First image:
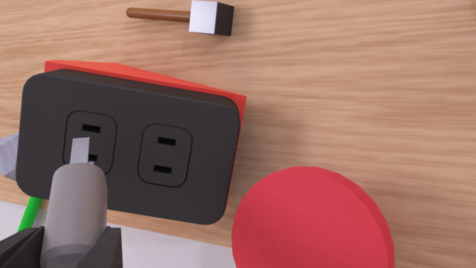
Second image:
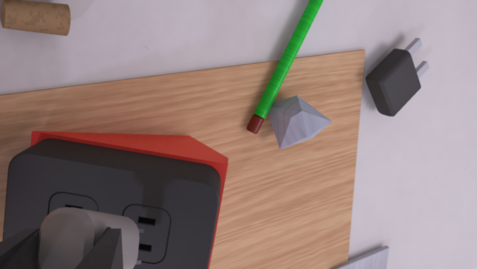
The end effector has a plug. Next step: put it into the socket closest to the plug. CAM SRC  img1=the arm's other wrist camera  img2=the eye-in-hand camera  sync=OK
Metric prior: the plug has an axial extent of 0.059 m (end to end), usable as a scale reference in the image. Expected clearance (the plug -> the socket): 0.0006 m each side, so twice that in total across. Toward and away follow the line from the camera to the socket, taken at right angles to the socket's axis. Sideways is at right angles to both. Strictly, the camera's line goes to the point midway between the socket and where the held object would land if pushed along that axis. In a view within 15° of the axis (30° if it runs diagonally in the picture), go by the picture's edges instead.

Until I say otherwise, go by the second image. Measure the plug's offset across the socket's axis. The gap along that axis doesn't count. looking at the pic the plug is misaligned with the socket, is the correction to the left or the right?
to the right

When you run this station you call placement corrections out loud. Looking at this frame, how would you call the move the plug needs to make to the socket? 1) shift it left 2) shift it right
2

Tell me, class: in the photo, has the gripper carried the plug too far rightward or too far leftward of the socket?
It has carried it too far leftward.

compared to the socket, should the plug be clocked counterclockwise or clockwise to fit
clockwise

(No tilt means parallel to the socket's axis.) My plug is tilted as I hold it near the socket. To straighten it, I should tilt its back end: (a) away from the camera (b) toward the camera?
a

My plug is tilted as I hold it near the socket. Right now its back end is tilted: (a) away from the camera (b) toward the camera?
b

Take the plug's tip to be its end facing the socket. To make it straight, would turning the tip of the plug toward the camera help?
Yes

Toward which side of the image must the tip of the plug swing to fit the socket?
Left
